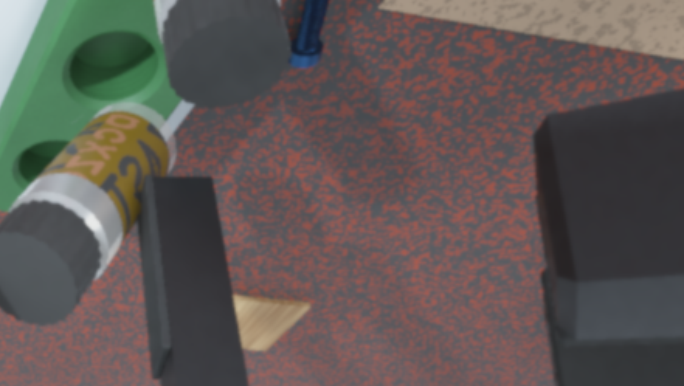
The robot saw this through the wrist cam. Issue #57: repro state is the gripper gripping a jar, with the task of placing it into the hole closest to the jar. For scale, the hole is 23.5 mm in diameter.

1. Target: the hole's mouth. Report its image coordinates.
(113,73)
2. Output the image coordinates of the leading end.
(132,142)
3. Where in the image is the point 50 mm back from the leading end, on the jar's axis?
(46,251)
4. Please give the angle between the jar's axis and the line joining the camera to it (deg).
31°
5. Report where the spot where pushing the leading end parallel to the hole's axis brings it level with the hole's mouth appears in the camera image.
(126,69)
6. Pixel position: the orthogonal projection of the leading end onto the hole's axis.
(119,145)
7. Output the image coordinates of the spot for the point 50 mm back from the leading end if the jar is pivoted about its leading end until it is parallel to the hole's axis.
(149,321)
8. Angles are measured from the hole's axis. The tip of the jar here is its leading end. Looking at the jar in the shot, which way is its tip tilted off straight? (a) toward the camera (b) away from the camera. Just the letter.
b
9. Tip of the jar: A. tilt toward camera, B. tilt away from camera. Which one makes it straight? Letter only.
A
